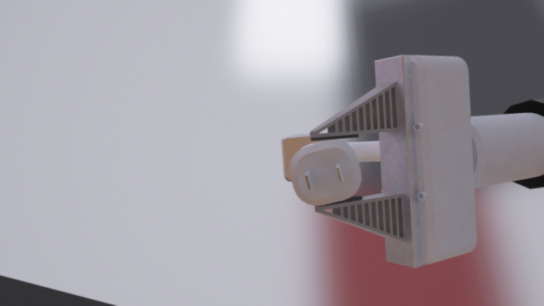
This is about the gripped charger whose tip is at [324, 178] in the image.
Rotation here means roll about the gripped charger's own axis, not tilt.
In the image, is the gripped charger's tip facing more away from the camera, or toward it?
toward
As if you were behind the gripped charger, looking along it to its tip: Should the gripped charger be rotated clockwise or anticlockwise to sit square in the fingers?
anticlockwise
